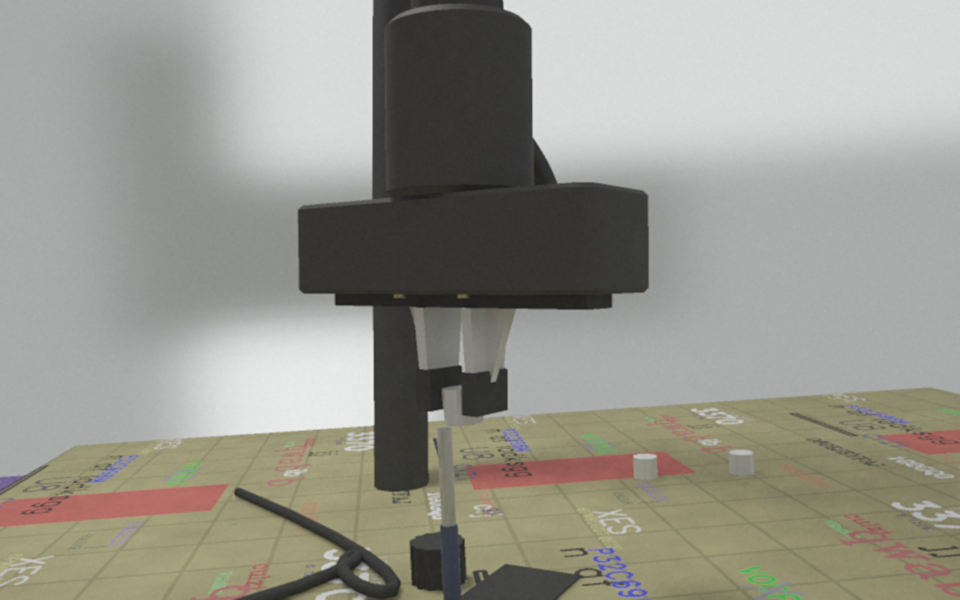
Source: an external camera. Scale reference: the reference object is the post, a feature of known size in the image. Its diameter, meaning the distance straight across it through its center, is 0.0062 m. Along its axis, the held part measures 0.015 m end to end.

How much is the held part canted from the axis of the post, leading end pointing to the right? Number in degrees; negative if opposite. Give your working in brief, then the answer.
Leading end at (464, 423)
10 mm back along its center line: (462, 399)
If it were straight, that would be at (463, 400)
The difference has a component of 0.8 px to the left
At about 2.32 px/mm, that's 0.8 / 2.32 = 0.3 mm
Its rear end leans asin(0.3 / 10) = 2° that way, so its leading end points to the right
So: 2
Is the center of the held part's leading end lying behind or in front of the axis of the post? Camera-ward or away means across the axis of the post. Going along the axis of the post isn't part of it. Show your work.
Leading end at (464, 423), post at (444, 428)
Gap along the axis ≈ 0.5 mm
Pushed straight on, it lands at (464, 424)
Its miss has a component of 3.5 px away from the viewer
Scale that way ≈ 0.45 px/mm
Offset = 3.5 / 0.45 = 7.8 mm
So: Behind
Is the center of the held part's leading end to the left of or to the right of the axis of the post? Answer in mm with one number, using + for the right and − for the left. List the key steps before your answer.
Leading end at (464, 423), post at (444, 428)
Gap along the axis ≈ 0.5 mm
Pushed straight on, it lands at (464, 424)
Its miss has a component of 20.2 px to the right
Scale that way ≈ 2.35 px/mm
Offset = 20.2 / 2.35 = 8.6 mm
So: 8.6
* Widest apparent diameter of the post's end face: 15 px
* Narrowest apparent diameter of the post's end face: 3 px
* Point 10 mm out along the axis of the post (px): (443, 405)
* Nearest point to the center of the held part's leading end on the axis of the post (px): (444, 427)
